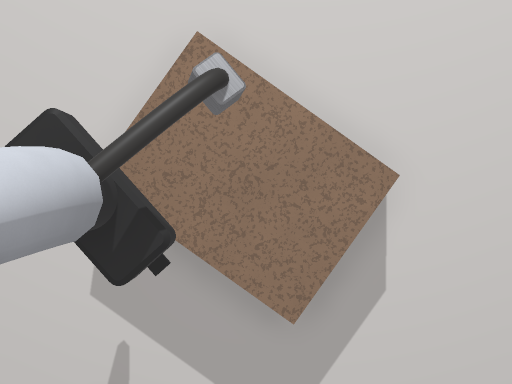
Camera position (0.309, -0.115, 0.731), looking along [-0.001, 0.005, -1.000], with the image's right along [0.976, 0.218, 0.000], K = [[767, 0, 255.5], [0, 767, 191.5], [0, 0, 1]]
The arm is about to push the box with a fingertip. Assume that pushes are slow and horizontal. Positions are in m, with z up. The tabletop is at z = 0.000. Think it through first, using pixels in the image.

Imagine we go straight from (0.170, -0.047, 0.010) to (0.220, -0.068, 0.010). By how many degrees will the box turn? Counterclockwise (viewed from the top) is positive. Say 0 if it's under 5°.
Center of mass: (245, 178)
Path: (126, 93) to (173, 127)
The line of the push goes through the center of mass.
That leaves almost no lever to turn it.
Answer: 0
